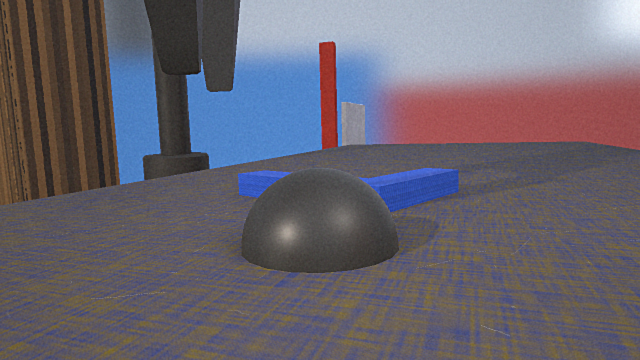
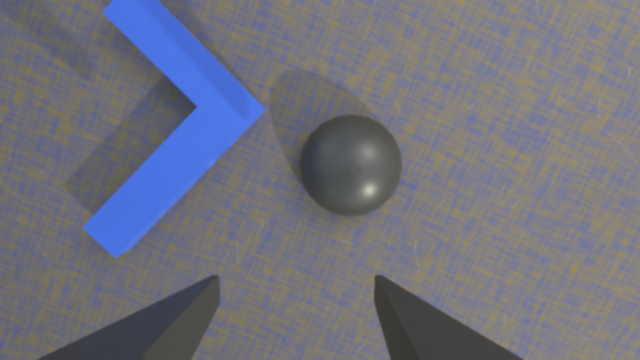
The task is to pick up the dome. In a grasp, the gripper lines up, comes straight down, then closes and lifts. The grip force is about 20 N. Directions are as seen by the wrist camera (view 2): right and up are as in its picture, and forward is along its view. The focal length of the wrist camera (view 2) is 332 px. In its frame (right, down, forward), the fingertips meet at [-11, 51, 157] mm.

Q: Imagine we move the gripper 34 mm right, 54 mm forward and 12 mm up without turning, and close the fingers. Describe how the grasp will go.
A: The fingers miss it, and close on air.
